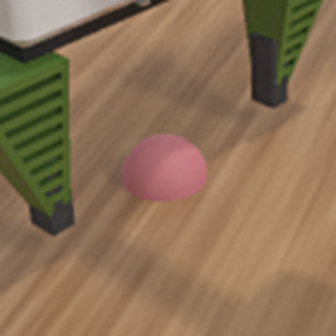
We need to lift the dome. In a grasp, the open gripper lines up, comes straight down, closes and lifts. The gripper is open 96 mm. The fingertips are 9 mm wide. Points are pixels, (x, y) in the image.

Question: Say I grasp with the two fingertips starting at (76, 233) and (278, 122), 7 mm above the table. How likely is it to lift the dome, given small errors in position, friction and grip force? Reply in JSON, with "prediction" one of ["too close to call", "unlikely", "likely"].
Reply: {"prediction": "too close to call"}
